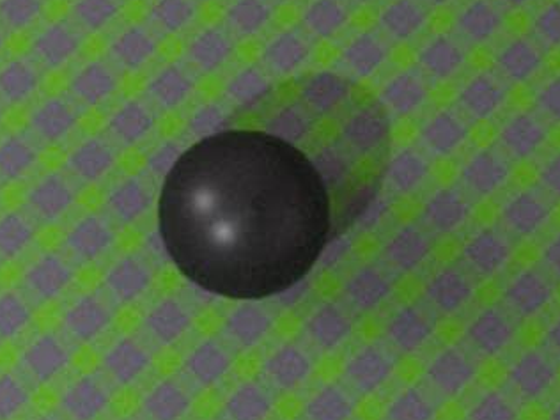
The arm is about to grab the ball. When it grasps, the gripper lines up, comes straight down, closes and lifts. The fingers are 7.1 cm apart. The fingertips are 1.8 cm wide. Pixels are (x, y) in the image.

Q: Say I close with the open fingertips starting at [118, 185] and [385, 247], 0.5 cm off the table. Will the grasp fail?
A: No
